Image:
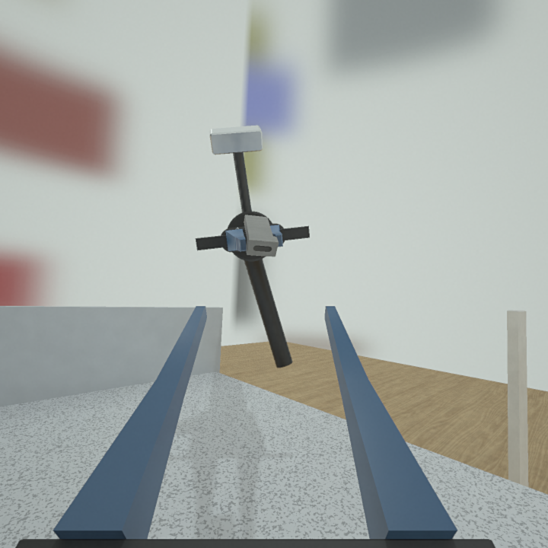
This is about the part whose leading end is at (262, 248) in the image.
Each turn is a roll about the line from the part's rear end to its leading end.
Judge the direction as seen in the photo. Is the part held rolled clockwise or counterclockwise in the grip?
Clockwise

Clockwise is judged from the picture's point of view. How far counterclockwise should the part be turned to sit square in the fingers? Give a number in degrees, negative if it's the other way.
13

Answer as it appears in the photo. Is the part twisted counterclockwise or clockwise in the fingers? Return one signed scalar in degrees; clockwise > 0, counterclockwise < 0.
13
